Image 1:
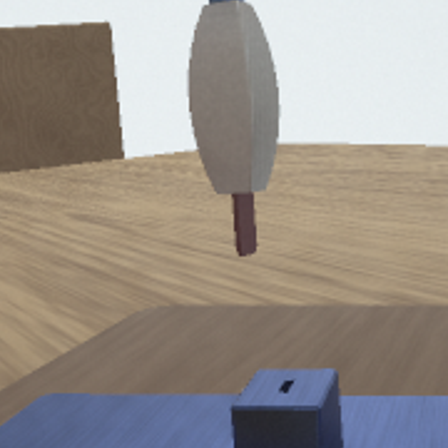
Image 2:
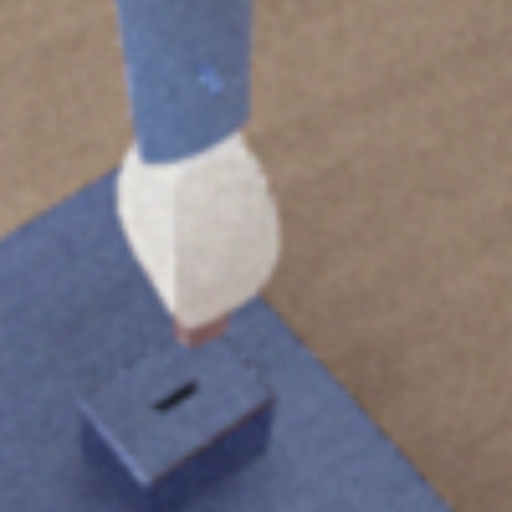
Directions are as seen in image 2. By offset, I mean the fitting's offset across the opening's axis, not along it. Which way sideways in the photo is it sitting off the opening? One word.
right
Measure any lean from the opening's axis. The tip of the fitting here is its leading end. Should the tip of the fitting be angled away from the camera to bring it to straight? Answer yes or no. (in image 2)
no
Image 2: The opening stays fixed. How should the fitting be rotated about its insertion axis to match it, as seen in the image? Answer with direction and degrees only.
counterclockwise 9.5 degrees
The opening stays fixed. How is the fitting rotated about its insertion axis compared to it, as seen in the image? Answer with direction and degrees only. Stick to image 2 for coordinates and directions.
clockwise 9.5 degrees
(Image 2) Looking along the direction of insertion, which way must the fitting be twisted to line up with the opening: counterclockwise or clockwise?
counterclockwise
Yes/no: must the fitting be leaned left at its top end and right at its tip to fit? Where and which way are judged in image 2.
no
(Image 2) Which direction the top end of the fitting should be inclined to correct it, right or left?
It should be inclined to the right.
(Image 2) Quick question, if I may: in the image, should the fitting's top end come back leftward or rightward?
It should come back 3.3° rightward.
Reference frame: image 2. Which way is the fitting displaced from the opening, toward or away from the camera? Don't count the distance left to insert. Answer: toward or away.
toward
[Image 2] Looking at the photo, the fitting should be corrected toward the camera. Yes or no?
No
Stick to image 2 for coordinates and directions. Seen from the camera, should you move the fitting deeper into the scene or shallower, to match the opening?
Deeper
